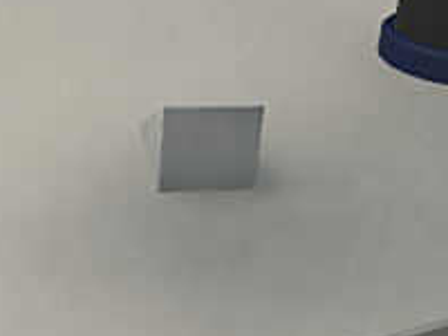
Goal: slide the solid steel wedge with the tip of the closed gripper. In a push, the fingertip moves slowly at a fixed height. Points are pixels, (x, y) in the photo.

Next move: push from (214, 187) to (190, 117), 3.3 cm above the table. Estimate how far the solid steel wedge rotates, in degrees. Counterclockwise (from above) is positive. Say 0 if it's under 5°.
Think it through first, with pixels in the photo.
In the photo, it goes mostly up.
The center of mass is at (199, 139). Projected to the push's height, it's at (202, 108).
The push's line passes left of the center of mass.
Pushing up, left of the center of mass, turns it clockwise.
Answer: -13
